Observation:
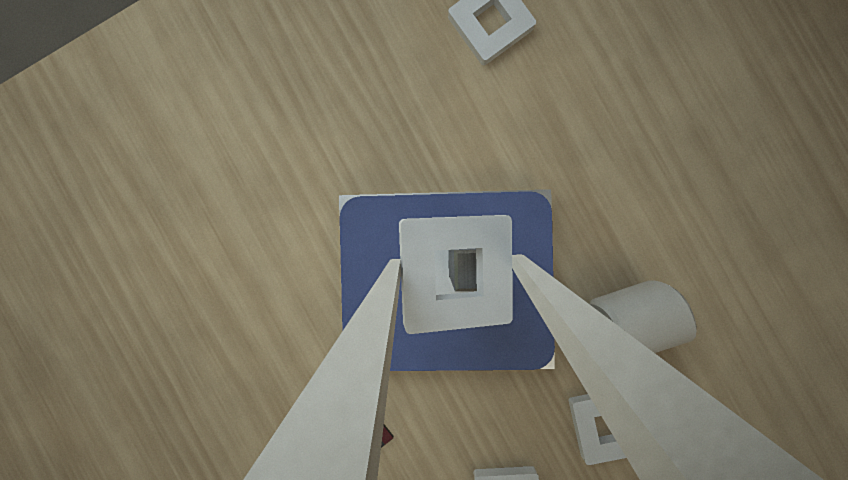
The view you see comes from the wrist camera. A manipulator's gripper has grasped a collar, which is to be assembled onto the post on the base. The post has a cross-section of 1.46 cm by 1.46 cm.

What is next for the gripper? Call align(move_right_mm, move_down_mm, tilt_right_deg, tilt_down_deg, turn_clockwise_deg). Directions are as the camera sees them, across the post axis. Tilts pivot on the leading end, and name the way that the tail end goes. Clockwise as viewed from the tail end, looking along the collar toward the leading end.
align(7.9, 0.9, -13, -4, 1)
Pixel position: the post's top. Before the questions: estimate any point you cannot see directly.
(475, 270)
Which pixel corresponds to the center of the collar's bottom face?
(454, 270)
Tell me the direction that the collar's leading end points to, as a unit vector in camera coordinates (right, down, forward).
[-0.19, -0.09, 0.98]
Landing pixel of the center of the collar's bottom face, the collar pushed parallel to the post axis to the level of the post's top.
(452, 268)
